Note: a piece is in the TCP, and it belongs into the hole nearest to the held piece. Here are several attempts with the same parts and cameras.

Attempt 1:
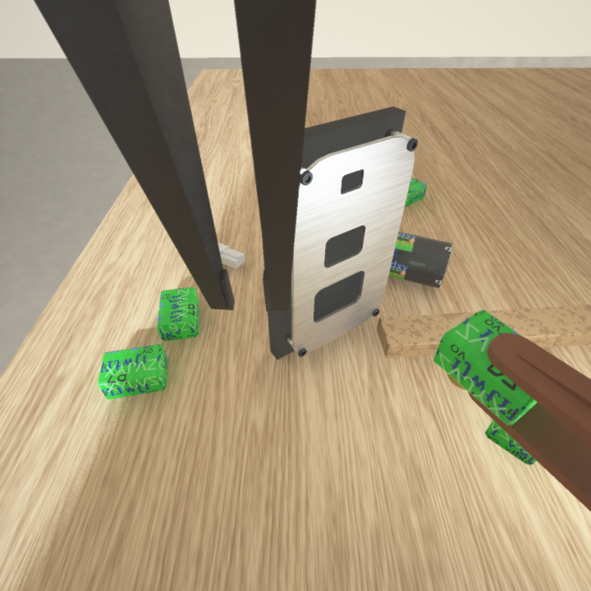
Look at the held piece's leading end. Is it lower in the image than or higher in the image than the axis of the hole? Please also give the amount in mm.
Lower, 0.3 mm
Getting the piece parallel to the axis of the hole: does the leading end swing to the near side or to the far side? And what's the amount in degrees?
0°
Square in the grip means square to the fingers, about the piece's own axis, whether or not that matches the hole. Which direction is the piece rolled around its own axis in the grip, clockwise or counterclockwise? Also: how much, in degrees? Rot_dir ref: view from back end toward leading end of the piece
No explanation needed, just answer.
0°
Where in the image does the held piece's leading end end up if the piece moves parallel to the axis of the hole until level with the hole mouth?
[344, 247]
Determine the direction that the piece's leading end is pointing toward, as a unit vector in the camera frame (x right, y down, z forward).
[-0.56, -0.57, 0.60]

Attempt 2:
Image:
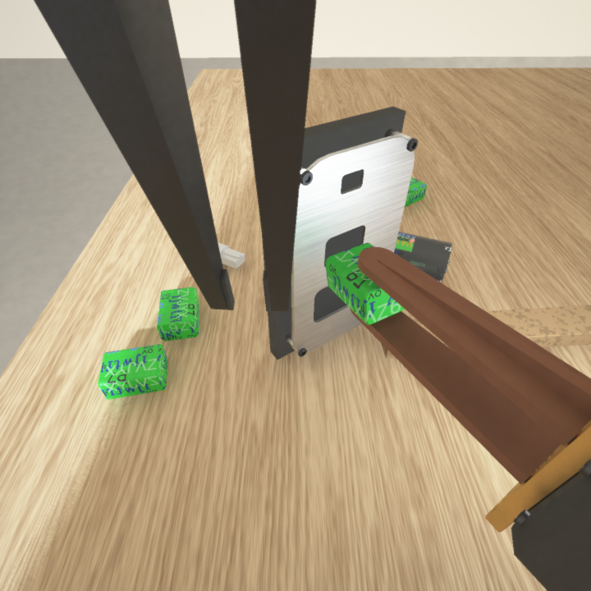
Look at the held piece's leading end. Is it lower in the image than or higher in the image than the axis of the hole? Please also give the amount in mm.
Lower, 5.3 mm
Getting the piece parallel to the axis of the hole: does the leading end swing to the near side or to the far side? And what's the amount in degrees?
Near side, 14°
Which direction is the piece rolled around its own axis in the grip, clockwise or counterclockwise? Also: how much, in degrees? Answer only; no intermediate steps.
Counterclockwise, 7°
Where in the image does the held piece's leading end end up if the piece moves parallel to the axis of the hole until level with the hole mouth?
[333, 252]
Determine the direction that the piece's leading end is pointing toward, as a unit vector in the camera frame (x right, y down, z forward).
[-0.41, -0.49, 0.77]
